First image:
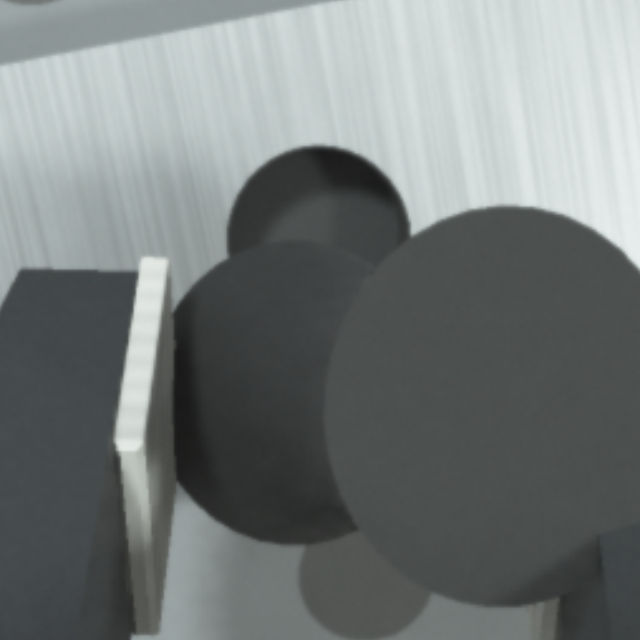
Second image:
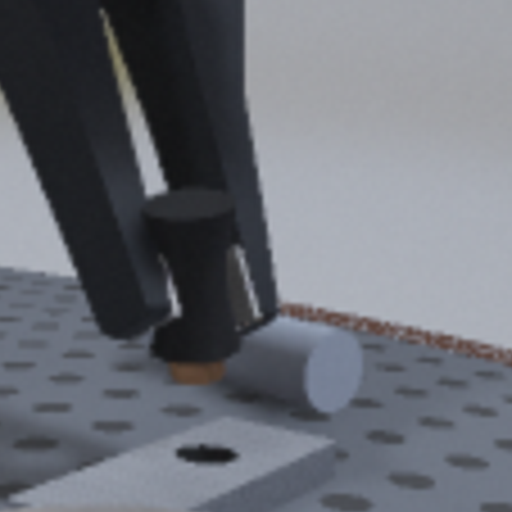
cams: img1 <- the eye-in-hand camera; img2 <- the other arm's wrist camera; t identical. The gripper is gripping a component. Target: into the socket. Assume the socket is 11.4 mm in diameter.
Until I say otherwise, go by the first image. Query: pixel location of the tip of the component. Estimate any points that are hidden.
[265, 392]
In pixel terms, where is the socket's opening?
[319, 241]
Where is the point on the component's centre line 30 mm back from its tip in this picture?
[491, 408]
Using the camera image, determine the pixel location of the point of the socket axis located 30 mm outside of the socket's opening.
[386, 295]
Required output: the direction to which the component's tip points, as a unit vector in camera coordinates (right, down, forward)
[-0.37, -0.14, 0.92]
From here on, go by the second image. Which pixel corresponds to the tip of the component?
[197, 372]
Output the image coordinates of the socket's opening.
[206, 454]
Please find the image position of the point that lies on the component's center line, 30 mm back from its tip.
[188, 214]
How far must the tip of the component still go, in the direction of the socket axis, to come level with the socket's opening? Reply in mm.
13 mm
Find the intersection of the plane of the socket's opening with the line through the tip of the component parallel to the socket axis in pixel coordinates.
[195, 440]
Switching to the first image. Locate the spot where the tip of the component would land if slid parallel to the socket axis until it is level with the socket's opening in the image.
[249, 359]
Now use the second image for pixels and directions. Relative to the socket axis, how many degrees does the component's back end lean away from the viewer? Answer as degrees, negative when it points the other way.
-15
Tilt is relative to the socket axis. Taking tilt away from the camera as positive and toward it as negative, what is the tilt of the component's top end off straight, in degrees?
-15°
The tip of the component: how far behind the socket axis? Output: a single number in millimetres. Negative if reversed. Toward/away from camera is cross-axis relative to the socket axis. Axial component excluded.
8
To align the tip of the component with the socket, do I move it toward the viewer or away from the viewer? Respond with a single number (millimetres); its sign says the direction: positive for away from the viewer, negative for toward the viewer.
-8
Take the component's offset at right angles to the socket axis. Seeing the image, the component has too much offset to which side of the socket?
The left
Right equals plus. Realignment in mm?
2 mm
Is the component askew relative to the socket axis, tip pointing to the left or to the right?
right
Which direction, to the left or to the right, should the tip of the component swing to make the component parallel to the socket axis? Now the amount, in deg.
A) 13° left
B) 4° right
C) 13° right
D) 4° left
D
